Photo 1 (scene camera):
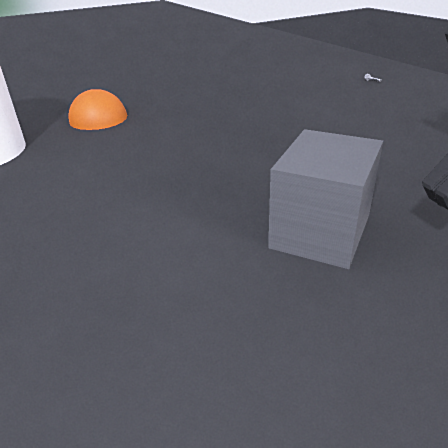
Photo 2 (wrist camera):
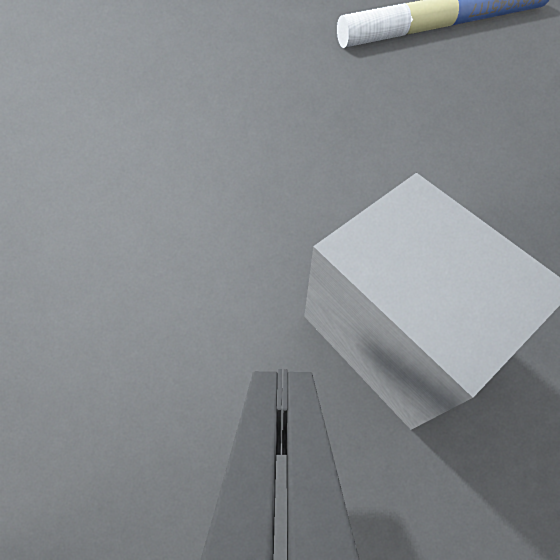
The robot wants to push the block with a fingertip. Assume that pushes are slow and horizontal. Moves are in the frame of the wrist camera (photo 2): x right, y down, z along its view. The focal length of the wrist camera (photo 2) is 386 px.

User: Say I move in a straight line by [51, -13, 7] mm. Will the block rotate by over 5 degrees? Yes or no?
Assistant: Yes

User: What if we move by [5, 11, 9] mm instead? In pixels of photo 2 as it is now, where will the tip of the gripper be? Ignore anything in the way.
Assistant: [300, 421]

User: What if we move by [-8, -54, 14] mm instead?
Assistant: [253, 189]

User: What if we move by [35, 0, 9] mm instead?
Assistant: [407, 380]

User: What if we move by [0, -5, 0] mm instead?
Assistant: [282, 371]

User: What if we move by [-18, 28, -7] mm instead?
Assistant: [205, 518]

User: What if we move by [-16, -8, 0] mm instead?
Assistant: [220, 358]
